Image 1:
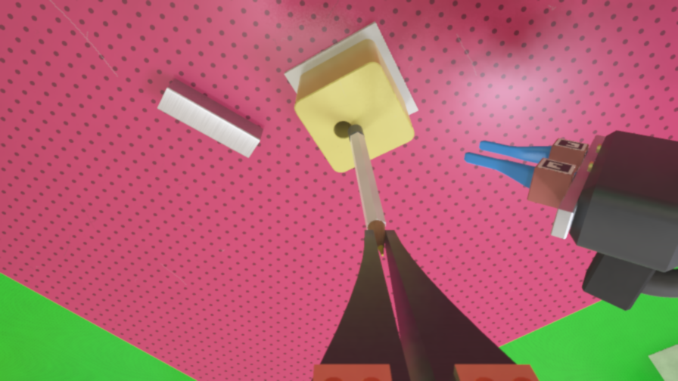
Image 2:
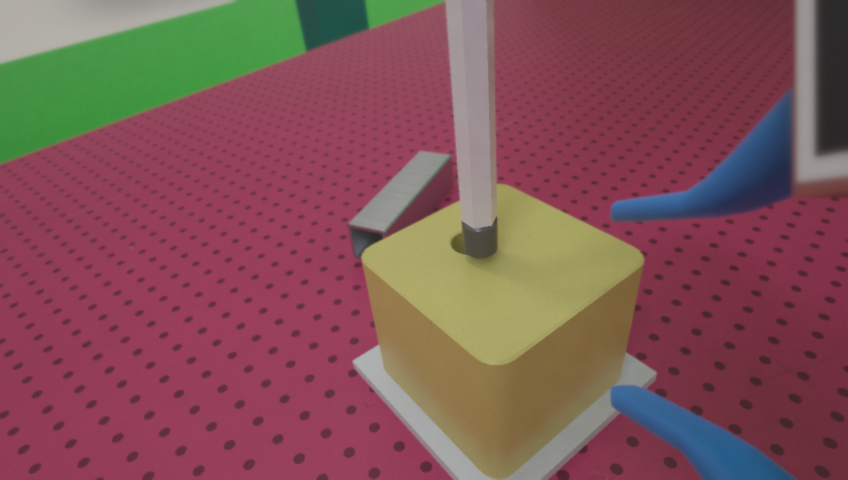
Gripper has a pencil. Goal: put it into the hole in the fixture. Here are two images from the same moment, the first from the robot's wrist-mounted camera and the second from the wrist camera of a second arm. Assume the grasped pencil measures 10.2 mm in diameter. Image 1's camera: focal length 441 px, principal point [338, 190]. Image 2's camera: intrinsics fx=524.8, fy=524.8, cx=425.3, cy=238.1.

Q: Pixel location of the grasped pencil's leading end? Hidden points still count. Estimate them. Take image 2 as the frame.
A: [480, 249]
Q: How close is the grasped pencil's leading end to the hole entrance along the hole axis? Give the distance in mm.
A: 2.6 mm
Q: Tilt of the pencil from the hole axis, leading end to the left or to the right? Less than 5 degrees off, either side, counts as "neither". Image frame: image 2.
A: neither
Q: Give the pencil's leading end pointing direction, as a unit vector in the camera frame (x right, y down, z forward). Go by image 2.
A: [0.10, 0.76, 0.64]
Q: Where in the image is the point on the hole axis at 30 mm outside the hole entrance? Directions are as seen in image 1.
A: [344, 152]
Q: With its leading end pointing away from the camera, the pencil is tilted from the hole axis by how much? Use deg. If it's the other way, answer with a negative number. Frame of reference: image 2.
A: 4
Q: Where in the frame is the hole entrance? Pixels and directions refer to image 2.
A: [471, 241]
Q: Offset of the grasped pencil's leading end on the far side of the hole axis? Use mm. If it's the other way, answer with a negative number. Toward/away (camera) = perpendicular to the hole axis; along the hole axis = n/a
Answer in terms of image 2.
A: -7.6
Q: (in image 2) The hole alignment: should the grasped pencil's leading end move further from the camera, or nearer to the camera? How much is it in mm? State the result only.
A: 7.6 mm further
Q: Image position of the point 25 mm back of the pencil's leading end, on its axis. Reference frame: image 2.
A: [477, 177]
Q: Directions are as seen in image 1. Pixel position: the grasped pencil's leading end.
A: [355, 130]
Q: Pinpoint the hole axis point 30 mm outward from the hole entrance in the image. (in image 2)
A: [467, 153]
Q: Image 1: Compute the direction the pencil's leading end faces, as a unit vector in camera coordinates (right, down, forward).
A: [-0.07, -0.59, 0.81]
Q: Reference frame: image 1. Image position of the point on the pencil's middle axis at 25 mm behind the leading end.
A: [359, 149]
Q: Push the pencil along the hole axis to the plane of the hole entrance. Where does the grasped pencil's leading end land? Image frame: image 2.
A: [480, 256]
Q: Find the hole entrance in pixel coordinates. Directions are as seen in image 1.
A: [343, 130]
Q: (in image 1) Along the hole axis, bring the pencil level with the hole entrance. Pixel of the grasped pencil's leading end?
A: [355, 128]
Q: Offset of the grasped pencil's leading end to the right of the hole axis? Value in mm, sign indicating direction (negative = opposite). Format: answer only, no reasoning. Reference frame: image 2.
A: 2.6
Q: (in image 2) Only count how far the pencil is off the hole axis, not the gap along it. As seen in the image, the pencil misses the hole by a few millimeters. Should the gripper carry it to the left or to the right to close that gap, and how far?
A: To the left, 2.6 mm
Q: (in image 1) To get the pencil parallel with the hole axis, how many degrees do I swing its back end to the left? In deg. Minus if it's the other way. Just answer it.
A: 4
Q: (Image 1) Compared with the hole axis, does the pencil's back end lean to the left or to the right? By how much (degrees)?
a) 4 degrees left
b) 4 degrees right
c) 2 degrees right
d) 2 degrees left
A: b
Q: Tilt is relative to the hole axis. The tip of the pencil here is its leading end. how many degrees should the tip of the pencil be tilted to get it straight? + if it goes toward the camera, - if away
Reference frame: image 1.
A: -2°
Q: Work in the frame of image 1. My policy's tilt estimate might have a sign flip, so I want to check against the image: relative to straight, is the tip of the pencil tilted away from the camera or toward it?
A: The tip is tilted toward the camera.
